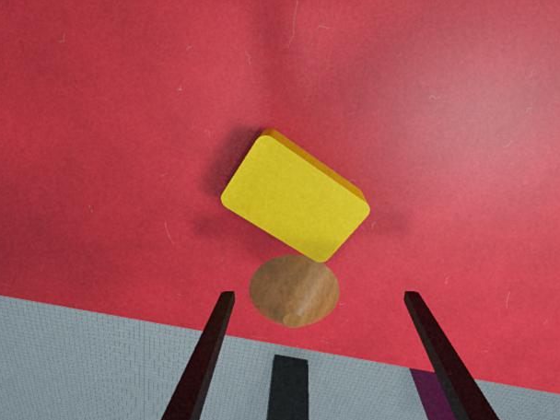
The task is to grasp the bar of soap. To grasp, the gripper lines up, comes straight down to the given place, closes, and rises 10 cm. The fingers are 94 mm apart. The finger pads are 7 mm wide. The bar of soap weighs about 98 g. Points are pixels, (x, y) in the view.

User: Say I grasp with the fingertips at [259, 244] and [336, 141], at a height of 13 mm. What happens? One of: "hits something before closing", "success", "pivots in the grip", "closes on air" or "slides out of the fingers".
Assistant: success
